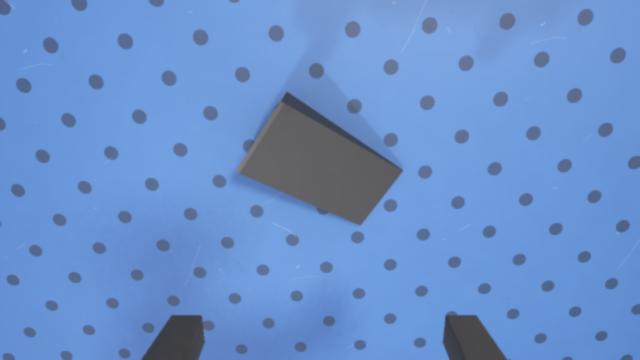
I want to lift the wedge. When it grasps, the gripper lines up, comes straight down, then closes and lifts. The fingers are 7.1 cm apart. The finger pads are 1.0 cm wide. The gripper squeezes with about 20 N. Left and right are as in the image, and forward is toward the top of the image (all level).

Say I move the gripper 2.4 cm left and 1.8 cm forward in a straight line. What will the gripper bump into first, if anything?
Nothing
